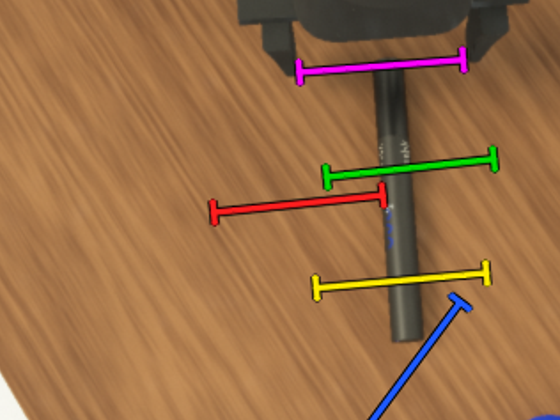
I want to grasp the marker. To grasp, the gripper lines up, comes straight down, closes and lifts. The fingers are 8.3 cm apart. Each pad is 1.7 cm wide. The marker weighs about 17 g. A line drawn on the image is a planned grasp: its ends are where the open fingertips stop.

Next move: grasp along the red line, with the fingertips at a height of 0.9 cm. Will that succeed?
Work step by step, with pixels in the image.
Open fingertips: (213, 212) and (382, 195)
Way in: a finger hits the marker at (392, 203).
Answer: No.
